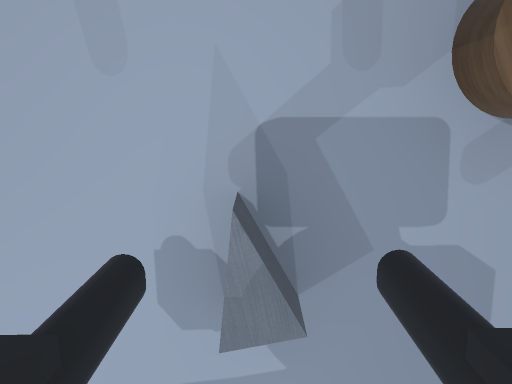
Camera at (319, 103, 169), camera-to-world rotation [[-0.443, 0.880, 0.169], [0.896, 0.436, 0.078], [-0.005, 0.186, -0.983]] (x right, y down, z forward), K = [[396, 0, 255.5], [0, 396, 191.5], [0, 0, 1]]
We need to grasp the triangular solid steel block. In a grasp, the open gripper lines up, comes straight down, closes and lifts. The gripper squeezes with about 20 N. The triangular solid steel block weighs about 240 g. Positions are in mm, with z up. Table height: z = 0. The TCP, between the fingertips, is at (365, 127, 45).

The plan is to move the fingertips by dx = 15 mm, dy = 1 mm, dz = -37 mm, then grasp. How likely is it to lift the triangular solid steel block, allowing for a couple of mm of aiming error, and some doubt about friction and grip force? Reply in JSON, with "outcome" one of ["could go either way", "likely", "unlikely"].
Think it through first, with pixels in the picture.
Open fingertips: (159, 273) and (336, 270)
Their height above the table: 8 mm
Way in: clear.
The fingers overlap it by 27 mm from their tips.
Width at the pads: 24 mm
Once gripped, the pads press on it about 20° from head-on.
Weight: about 240 g
Center of mass: (253, 282), 1 mm horizontally from the middle of where it's gripped
The pads can hold that.
Answer: {"outcome": "likely"}
